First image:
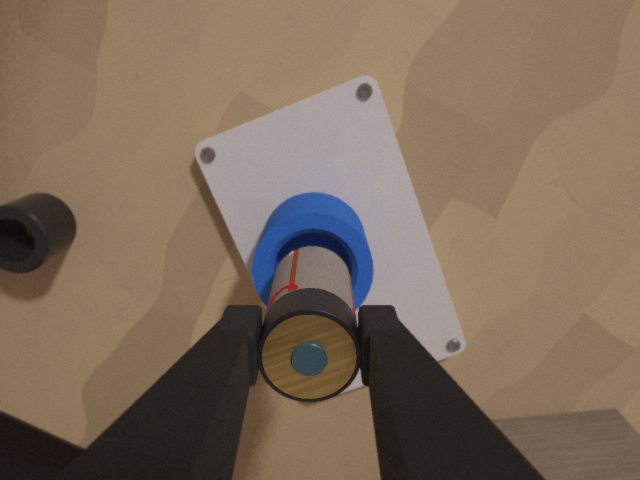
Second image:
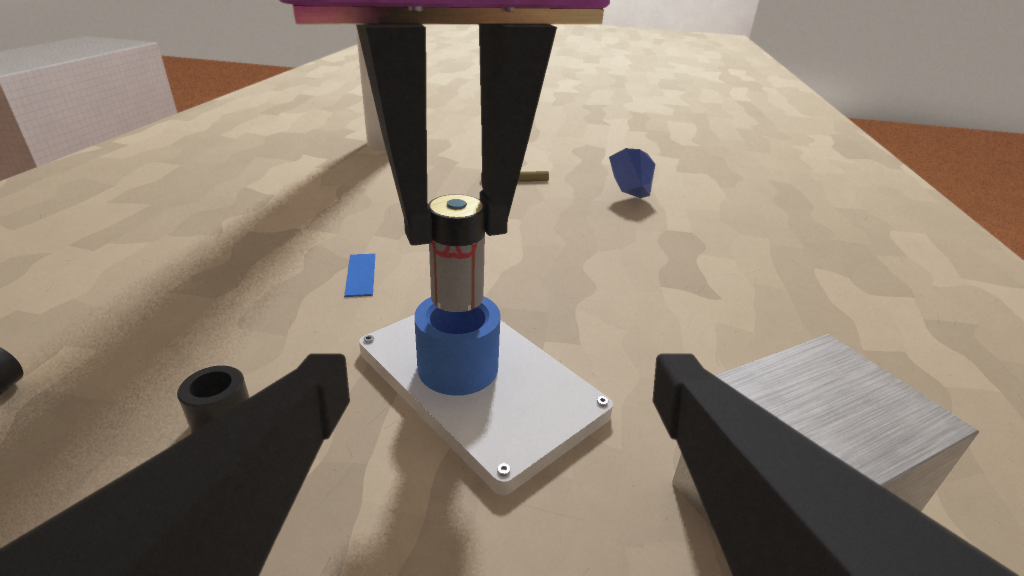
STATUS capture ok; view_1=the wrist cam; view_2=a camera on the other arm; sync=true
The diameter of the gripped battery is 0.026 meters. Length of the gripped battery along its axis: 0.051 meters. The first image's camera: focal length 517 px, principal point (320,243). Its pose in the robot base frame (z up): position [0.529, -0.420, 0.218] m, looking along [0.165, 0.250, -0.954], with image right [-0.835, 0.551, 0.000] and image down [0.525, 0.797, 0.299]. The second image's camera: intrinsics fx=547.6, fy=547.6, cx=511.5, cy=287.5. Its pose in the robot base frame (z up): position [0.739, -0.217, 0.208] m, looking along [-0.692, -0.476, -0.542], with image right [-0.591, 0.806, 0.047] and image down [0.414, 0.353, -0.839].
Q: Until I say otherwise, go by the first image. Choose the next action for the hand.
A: It's lined up and straight, so guide it straight in.
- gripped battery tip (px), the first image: (312,282)
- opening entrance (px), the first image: (312,272)
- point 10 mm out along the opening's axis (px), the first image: (312,282)
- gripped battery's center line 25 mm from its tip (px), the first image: (310,314)
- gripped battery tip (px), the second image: (457,297)
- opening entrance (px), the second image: (457,314)
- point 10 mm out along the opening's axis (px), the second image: (457,298)
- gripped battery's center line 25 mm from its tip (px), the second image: (457,253)
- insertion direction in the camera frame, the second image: [-0.05, 0.84, 0.54]
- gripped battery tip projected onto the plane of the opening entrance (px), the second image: (457,314)
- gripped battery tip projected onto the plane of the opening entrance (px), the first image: (312,271)
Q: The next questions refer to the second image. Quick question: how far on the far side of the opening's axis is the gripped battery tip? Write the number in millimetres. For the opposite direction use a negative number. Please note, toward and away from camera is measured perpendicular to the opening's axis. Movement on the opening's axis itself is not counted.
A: +0.1
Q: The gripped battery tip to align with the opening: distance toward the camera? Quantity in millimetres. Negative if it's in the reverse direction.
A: +0.1
